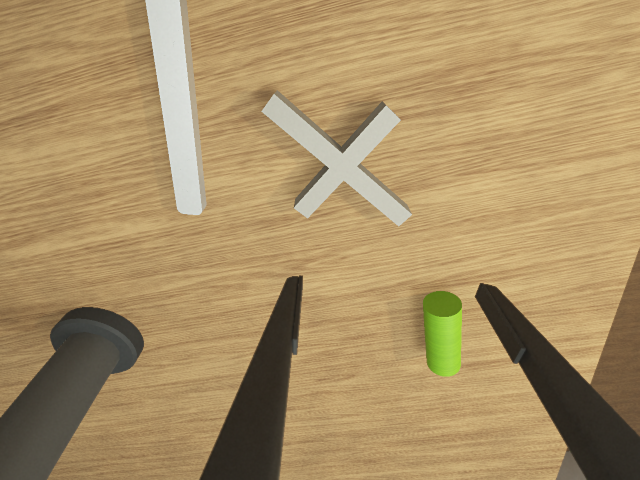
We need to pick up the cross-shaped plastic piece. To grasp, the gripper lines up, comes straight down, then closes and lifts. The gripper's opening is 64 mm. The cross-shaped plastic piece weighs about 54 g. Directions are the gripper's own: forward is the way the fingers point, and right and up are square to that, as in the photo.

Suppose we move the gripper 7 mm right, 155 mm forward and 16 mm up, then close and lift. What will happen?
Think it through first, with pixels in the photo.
Open fingertips: [324, 132] and [410, 136]
Their height above the table: 6 mm
Way in: a finger hits the cross-shaped plastic piece at [324, 137].
Answer: A finger hits the cross-shaped plastic piece on the way in.
